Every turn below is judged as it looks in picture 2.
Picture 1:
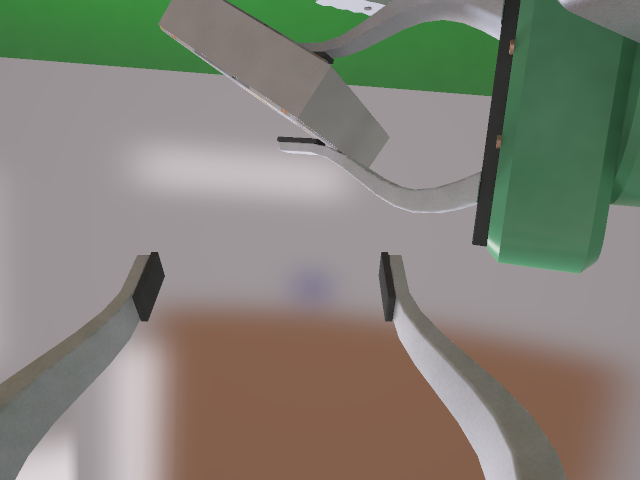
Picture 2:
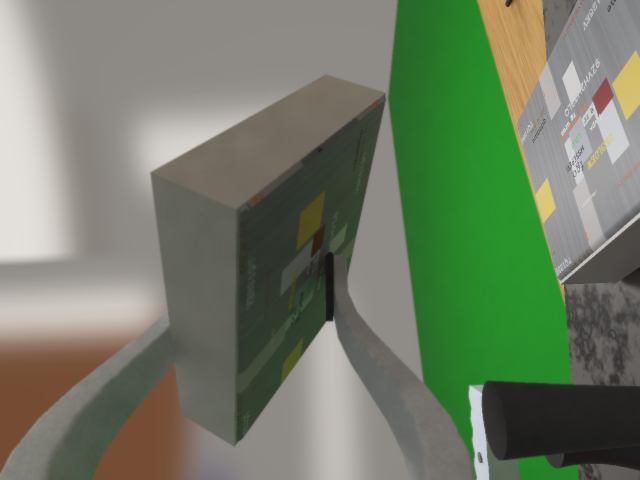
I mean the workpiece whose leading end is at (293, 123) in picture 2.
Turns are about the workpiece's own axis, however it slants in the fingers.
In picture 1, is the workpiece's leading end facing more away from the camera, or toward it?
toward

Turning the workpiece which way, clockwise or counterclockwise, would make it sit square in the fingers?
counterclockwise
